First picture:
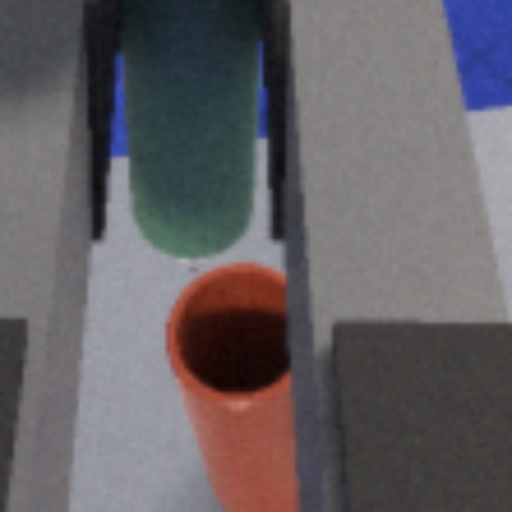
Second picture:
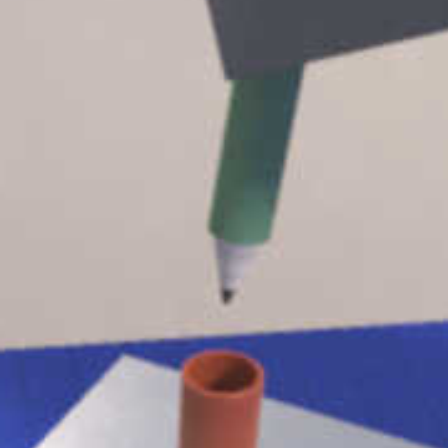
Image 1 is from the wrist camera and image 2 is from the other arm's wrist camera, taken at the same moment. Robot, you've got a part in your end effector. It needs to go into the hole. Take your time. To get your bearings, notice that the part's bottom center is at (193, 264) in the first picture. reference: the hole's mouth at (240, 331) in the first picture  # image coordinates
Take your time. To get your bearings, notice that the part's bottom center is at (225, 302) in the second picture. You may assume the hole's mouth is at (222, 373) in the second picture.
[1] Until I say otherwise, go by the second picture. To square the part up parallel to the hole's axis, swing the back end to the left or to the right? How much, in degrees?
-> Left, 5.8°

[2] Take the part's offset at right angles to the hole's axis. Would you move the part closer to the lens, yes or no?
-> No

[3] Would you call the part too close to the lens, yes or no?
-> Yes

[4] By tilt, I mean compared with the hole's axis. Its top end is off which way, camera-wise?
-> Away from the camera.

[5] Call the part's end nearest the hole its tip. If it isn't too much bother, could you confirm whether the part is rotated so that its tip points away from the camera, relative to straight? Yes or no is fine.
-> No
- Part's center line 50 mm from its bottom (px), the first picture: (190, 25)
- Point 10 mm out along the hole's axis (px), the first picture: (229, 292)
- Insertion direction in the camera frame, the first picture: [0.14, 0.66, 0.74]
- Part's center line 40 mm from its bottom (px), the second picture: (262, 106)
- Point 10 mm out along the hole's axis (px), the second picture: (225, 332)
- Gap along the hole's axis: 19.0 mm
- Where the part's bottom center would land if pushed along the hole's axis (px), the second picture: (219, 380)
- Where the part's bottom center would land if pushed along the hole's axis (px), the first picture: (215, 340)

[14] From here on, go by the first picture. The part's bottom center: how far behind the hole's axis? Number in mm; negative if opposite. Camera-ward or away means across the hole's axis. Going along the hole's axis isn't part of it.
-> -0.2
